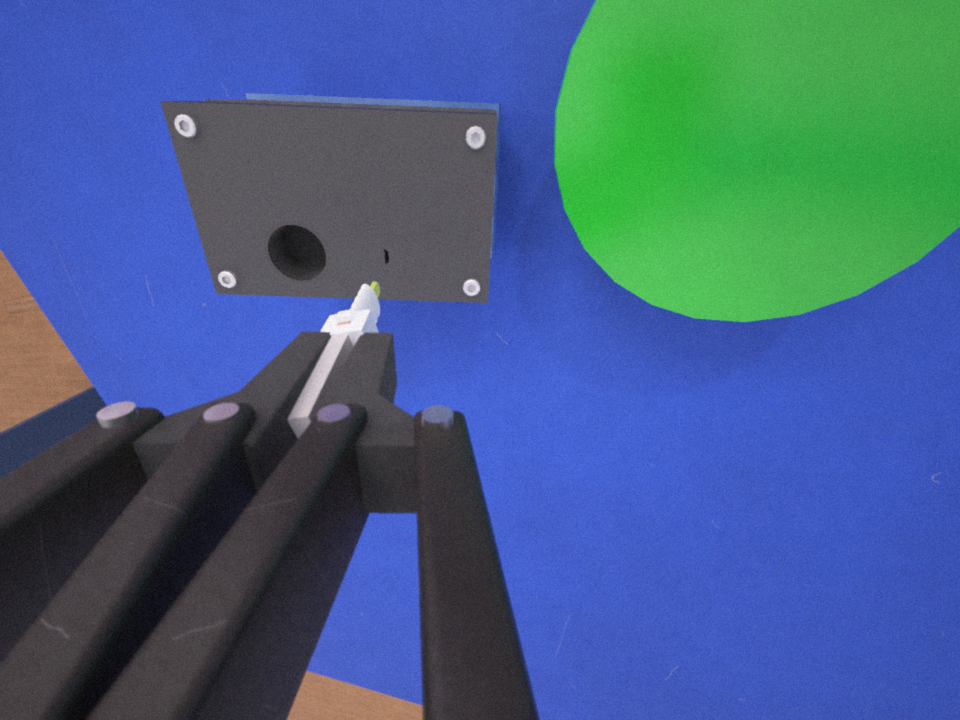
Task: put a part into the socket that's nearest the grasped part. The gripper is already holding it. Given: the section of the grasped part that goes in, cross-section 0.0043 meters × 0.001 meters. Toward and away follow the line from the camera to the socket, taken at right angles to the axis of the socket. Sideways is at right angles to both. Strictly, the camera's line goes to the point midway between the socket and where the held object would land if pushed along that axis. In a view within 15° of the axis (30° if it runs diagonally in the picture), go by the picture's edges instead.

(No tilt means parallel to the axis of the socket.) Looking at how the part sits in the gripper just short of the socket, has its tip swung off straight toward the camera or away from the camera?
Its tip has swung 4° toward the camera.
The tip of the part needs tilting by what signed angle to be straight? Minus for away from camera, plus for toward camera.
-4°
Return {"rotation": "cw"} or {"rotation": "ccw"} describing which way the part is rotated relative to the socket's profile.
{"rotation": "ccw"}
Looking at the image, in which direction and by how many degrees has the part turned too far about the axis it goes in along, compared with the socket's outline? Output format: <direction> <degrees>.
counterclockwise 12
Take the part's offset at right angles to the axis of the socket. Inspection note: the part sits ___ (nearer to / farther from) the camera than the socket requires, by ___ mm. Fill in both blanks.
Farther from, 4.3 mm
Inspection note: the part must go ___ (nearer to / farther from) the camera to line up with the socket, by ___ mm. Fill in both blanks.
Nearer to, 4.3 mm
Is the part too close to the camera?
No.
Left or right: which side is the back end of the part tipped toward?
Right
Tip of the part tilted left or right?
Left
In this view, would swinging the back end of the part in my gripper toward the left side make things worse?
No
